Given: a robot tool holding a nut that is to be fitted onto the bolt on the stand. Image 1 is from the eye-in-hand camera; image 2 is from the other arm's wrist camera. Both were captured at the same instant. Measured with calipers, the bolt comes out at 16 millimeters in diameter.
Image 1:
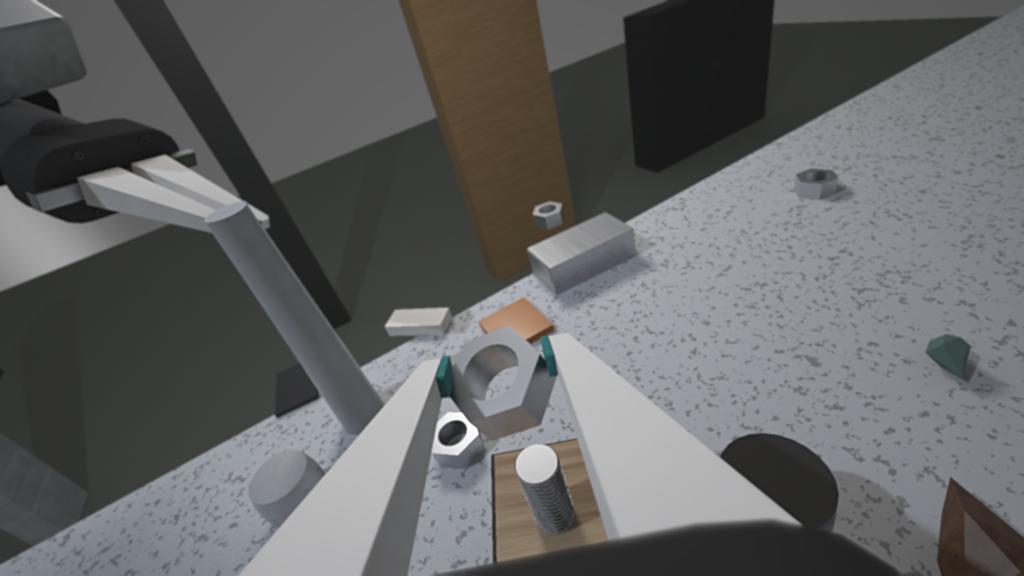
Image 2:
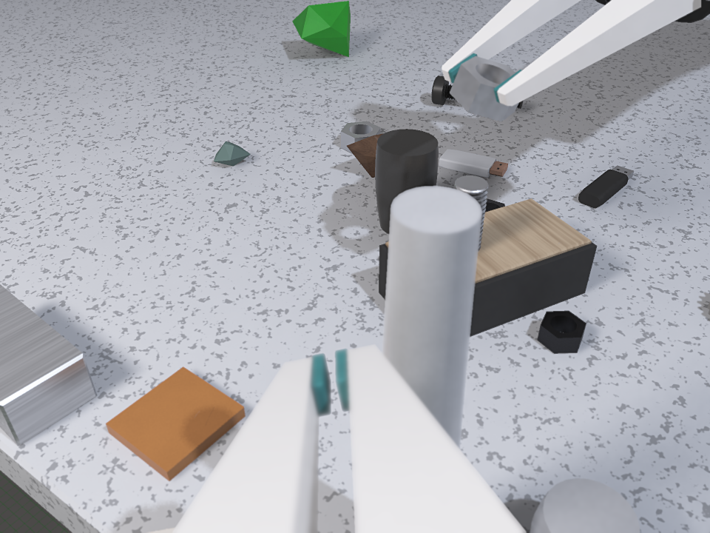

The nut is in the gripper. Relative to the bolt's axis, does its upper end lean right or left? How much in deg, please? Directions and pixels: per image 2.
Right, 17°

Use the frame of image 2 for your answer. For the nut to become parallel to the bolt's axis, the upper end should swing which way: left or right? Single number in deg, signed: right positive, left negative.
-17

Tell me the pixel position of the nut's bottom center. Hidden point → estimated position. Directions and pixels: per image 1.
(511, 392)

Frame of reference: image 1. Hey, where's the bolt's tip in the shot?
(536, 463)

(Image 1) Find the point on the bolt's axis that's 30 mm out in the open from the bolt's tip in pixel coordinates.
(516, 408)

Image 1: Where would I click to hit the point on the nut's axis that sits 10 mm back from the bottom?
(496, 377)

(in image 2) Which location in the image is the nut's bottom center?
(482, 102)

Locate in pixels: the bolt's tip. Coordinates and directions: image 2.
(471, 183)

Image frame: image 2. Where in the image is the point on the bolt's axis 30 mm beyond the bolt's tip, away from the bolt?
(478, 122)

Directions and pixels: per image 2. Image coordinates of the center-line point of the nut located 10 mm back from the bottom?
(491, 81)

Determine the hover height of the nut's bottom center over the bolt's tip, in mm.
38 mm

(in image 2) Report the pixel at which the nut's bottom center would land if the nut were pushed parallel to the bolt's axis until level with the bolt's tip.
(472, 182)

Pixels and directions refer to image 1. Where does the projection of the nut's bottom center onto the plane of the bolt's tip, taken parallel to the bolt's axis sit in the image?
(537, 465)
